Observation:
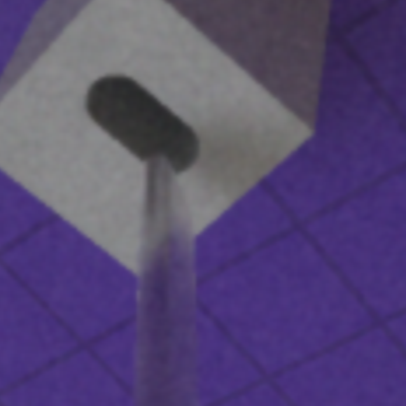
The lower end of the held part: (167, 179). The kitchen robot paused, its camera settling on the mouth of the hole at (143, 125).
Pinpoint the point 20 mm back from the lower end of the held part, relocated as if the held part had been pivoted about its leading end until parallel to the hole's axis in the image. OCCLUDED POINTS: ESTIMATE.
(139, 275)
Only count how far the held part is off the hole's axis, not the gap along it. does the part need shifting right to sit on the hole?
no
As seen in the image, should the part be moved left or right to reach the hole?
Left
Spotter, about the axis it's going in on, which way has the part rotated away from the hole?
Clockwise
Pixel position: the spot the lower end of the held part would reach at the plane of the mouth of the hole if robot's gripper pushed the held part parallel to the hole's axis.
(174, 155)
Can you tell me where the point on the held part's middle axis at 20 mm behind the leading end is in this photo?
(167, 273)
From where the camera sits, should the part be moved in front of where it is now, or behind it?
in front
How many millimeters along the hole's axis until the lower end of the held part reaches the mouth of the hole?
6 mm
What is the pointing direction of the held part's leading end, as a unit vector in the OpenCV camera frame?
[0.00, -0.61, 0.79]
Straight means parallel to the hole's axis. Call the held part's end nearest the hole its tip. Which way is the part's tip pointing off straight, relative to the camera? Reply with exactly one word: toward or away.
away
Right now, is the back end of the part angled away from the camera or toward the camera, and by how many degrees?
Toward the camera, 4 degrees
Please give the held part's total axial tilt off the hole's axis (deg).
9
